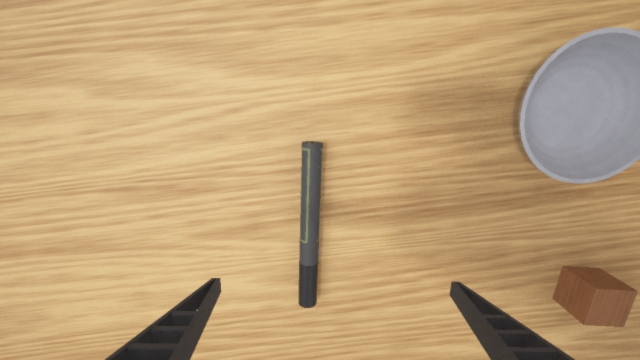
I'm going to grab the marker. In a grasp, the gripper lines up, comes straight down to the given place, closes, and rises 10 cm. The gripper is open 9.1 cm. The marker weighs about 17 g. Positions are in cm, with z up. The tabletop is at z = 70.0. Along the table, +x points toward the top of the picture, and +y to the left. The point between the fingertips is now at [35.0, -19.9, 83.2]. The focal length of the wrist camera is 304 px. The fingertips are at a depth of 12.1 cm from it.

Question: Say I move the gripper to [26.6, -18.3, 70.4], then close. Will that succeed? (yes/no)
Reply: yes
